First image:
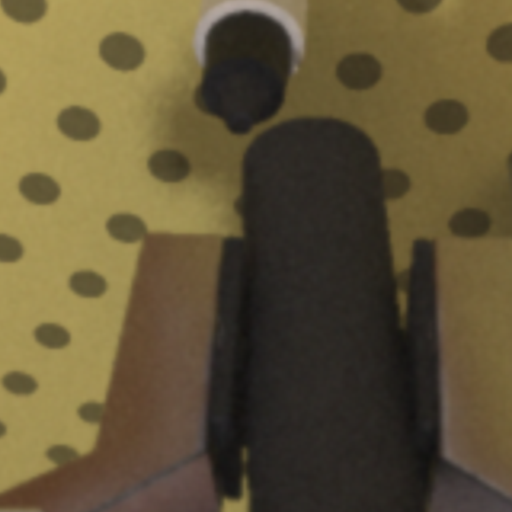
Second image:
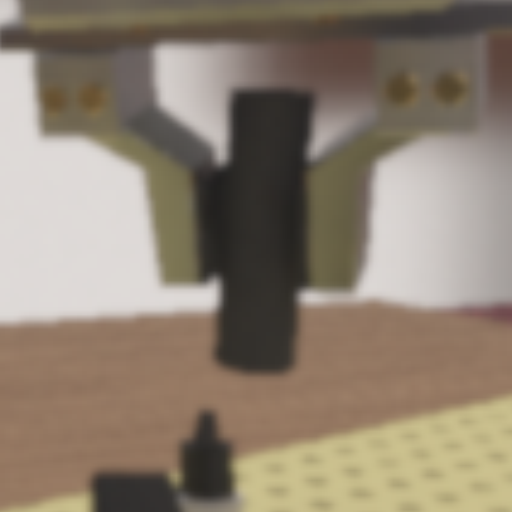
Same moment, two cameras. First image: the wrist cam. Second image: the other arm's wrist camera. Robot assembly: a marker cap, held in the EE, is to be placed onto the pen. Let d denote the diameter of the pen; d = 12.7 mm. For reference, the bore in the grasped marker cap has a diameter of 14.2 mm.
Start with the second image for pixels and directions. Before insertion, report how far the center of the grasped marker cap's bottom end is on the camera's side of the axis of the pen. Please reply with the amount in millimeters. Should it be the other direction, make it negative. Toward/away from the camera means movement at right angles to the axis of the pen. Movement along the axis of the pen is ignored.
0.7
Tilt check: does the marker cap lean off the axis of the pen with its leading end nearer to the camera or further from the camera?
further
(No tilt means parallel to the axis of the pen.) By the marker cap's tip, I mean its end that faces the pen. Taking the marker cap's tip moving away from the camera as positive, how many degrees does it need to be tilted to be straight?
-7°
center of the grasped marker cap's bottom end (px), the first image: (310, 165)
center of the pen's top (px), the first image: (239, 123)
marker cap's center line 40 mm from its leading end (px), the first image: (332, 450)
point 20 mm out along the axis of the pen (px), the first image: (226, 226)
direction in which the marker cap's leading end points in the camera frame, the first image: [-0.04, -0.73, 0.69]
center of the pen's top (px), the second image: (206, 410)
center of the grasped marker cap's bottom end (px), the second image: (254, 363)
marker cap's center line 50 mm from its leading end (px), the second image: (270, 122)
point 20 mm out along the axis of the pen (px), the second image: (207, 316)
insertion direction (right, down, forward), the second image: [0.01, 1.00, 0.09]
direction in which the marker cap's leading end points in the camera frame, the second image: [-0.02, 0.98, 0.22]
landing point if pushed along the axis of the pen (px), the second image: (253, 412)
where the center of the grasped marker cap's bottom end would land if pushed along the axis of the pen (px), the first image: (313, 114)
